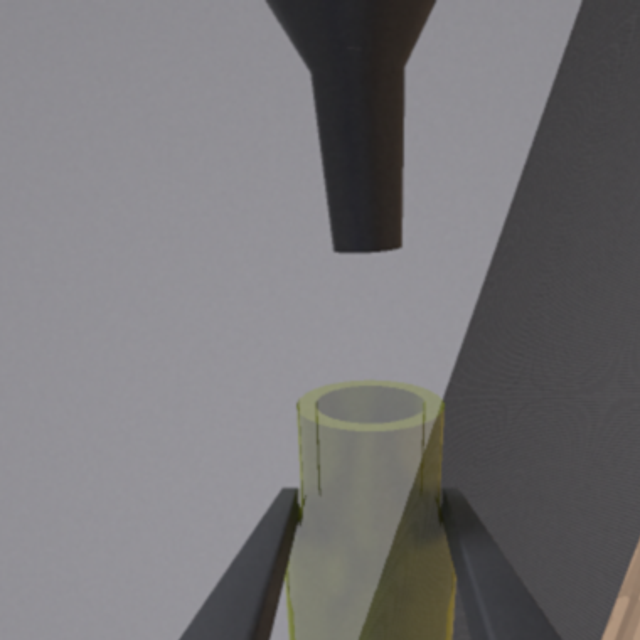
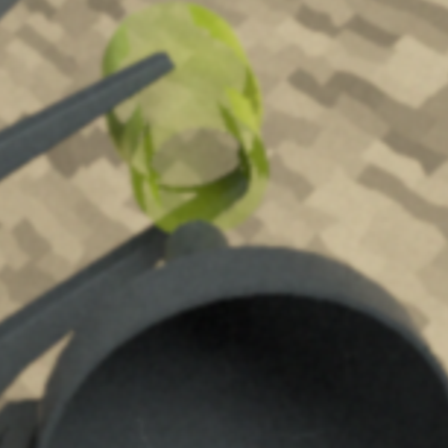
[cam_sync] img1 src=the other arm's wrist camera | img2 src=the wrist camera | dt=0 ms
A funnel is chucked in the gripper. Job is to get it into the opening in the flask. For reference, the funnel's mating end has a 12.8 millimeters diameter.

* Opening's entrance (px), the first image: (370, 403)
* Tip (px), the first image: (367, 248)
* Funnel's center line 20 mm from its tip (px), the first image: (359, 94)
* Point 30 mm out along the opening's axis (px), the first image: (370, 212)
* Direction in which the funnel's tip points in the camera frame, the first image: [0.06, 0.90, 0.43]
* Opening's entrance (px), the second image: (200, 175)
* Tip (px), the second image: (196, 250)
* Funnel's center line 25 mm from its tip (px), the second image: (215, 325)
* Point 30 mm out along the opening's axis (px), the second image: (221, 255)
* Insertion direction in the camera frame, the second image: [-0.14, -0.45, 0.88]
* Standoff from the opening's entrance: 25.3 mm
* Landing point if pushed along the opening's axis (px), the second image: (182, 183)
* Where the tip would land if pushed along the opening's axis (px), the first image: (367, 410)
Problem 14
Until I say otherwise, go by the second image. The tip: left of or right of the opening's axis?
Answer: Left
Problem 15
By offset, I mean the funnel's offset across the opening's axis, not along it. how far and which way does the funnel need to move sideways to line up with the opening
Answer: 3.5 mm right
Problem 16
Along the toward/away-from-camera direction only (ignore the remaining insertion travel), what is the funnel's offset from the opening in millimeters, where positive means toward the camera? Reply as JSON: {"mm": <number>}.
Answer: {"mm": -0.7}
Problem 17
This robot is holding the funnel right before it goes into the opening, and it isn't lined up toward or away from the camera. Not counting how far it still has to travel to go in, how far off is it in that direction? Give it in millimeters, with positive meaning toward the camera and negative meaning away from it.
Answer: -0.7 mm
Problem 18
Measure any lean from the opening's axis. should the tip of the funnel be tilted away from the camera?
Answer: no
